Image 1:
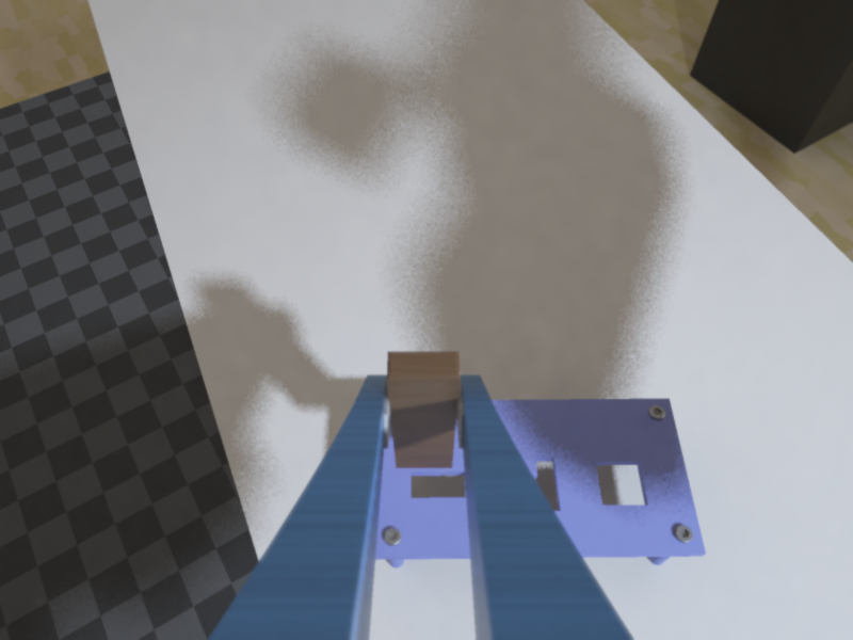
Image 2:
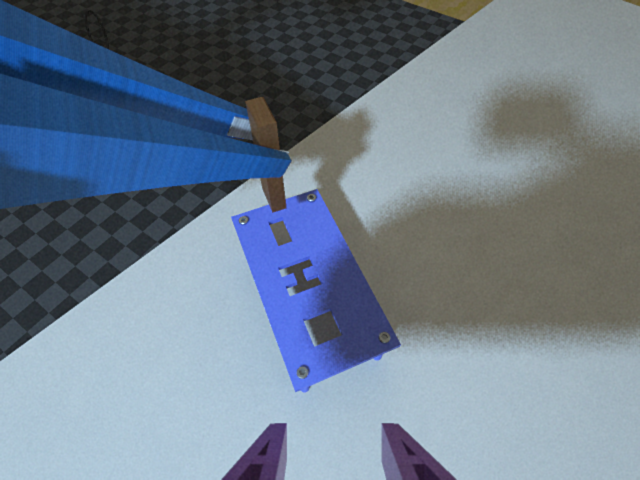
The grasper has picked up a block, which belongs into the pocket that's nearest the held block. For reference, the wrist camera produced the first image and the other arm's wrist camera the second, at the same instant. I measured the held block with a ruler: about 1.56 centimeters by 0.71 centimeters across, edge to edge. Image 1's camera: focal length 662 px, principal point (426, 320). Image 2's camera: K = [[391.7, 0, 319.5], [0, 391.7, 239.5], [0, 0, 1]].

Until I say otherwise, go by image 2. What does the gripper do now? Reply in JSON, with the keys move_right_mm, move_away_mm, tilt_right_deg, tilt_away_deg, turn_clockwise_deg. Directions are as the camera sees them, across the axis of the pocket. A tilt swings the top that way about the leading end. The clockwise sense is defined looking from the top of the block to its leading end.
{"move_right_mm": 0.5, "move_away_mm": -4.2, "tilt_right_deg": 0, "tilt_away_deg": 0, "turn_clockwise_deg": -1}

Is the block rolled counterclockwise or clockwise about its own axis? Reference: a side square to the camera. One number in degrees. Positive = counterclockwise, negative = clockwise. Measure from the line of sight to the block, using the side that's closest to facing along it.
+12
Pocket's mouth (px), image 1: (438, 484)
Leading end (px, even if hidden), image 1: (424, 457)
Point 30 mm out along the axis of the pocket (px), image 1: (439, 446)
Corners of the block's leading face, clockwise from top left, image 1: (398, 447), (449, 447), (449, 466), (398, 466)
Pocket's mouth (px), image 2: (280, 231)
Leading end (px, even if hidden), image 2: (274, 199)
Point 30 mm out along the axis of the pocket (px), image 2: (274, 194)
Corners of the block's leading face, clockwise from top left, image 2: (264, 190), (275, 187), (285, 208), (273, 212)
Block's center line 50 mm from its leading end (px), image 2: (261, 116)
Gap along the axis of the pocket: 21.5 mm
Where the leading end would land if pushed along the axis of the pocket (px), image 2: (278, 224)
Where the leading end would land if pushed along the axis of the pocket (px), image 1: (424, 483)

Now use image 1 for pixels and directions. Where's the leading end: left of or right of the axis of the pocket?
Left

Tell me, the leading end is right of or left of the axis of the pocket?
Left
